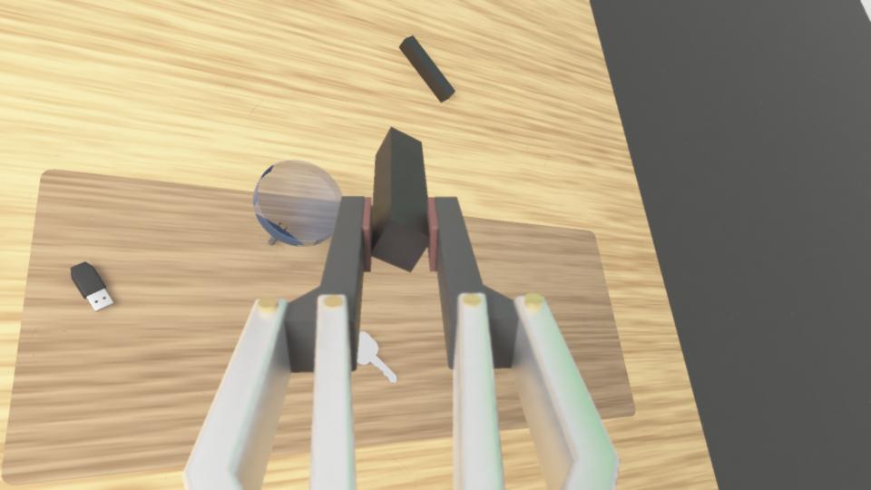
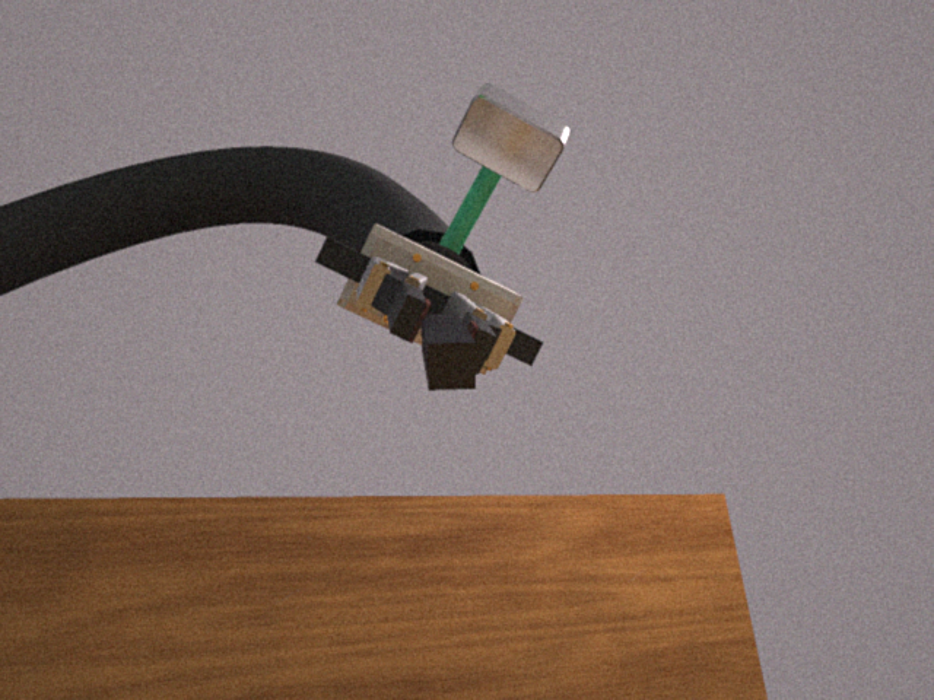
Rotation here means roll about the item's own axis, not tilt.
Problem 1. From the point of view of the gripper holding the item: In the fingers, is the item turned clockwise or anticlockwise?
Clockwise
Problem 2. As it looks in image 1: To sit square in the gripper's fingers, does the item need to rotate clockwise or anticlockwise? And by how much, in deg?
Anticlockwise, 27°
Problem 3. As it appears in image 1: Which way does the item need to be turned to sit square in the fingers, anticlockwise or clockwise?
Anticlockwise
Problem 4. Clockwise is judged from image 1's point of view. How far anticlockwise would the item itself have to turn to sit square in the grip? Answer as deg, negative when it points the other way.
27
